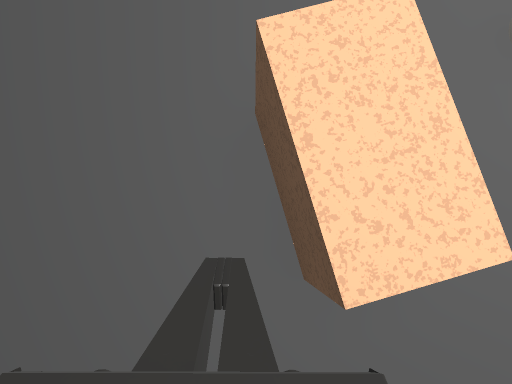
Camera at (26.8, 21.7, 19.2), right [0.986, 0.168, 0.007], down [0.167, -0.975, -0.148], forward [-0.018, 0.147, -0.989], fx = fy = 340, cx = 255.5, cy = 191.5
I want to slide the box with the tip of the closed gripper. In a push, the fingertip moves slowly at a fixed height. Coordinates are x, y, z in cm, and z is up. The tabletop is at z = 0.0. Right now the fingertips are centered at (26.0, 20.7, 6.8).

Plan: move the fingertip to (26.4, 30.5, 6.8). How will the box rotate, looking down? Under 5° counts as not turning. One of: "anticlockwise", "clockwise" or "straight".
clockwise

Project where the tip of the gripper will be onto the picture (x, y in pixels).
(280, 20)

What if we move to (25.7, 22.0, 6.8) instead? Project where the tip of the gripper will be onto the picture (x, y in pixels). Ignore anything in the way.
(224, 230)

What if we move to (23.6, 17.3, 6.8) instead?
(141, 355)
